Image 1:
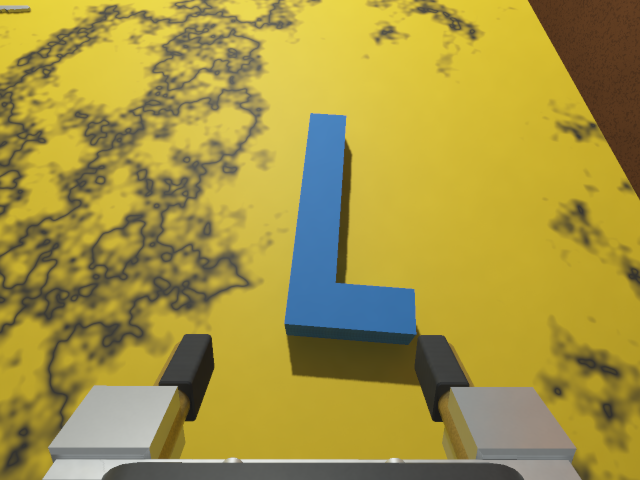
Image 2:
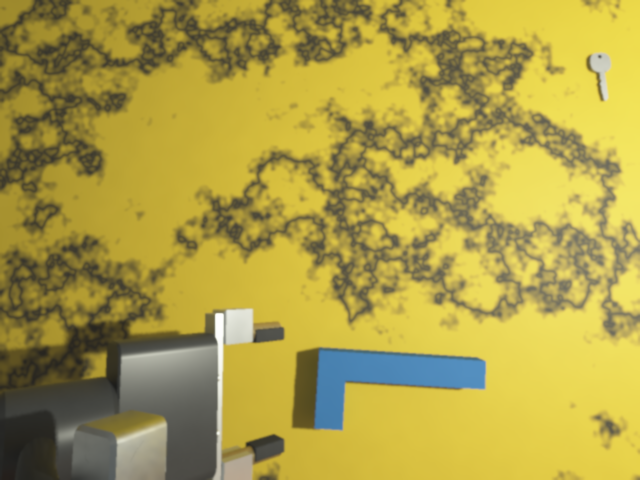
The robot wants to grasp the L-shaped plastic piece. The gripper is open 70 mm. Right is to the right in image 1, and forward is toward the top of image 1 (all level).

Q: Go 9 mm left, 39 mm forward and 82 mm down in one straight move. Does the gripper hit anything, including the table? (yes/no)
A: yes
